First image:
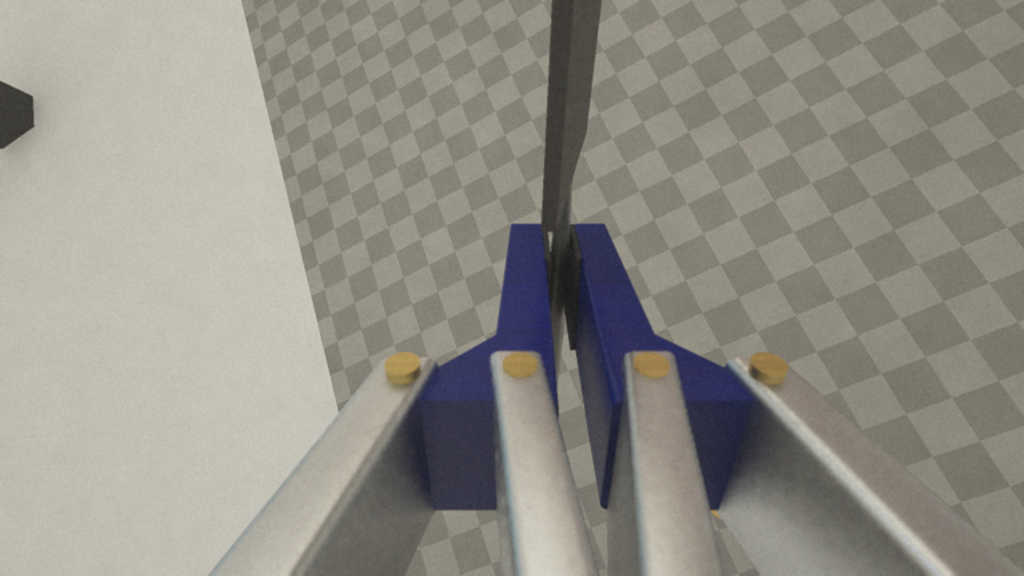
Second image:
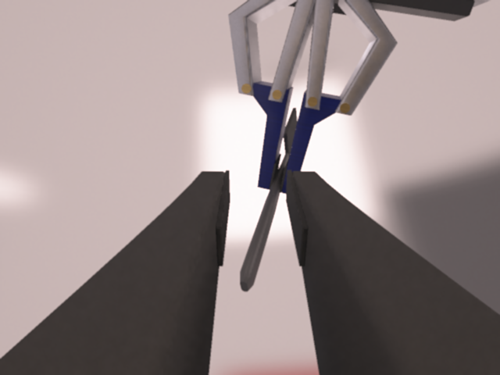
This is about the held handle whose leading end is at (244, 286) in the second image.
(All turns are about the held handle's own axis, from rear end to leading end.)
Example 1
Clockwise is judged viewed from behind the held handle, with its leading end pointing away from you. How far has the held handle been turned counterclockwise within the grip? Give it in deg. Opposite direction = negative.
-15
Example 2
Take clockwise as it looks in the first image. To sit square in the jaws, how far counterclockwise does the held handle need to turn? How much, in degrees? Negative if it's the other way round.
15
